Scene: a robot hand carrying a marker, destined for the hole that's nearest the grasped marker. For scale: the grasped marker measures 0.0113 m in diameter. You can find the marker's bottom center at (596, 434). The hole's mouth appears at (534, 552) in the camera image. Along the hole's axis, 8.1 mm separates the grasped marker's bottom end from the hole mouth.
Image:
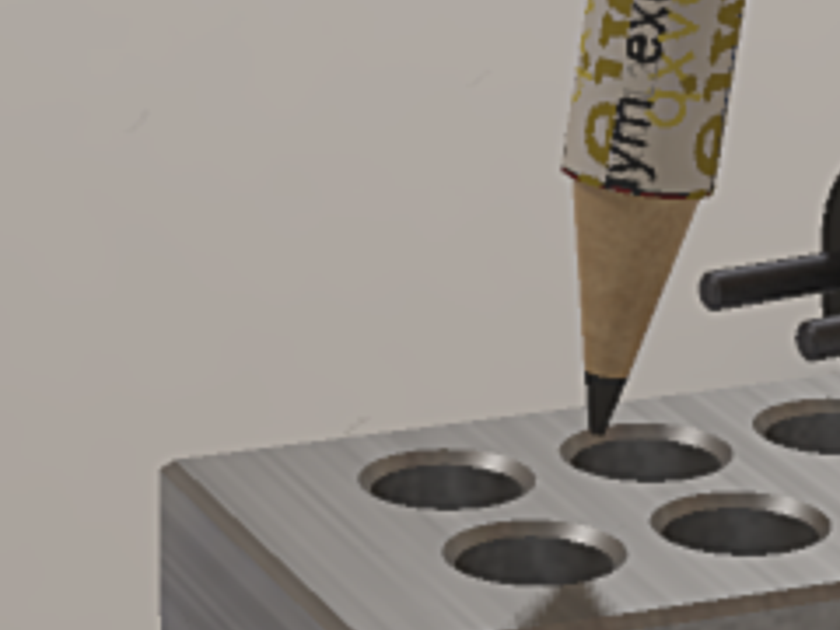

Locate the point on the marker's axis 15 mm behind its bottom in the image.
(628, 237)
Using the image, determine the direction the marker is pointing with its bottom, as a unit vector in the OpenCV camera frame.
[-0.15, 0.96, 0.22]
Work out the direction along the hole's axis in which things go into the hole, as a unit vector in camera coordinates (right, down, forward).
[-0.02, 0.95, 0.31]
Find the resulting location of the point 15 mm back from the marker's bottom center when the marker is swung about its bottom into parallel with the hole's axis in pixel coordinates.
(600, 239)
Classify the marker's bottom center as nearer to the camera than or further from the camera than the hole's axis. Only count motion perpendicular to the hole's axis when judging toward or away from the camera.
Further
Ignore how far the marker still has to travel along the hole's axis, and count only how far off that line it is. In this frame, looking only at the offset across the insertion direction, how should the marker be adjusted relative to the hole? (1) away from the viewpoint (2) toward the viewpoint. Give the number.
2
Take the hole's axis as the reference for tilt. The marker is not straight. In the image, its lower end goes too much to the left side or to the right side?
left
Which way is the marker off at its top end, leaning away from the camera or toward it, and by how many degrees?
Away from the camera, 5°
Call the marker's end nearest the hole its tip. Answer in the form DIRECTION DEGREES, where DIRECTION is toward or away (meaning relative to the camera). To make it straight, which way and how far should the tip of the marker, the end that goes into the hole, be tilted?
away 5
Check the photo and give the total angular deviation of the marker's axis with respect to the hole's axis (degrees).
9
